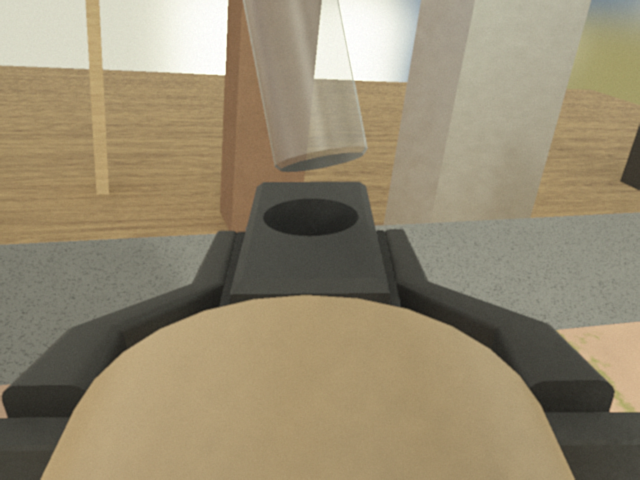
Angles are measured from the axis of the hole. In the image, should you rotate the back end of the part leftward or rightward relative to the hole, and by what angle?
Rightward, 10°

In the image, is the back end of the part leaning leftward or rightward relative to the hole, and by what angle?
Leftward, 10°

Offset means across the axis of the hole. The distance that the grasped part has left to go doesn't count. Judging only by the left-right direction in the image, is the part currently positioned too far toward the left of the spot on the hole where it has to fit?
No

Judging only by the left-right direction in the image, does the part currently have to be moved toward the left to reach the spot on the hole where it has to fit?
Yes

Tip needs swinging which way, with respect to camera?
Away from the camera.
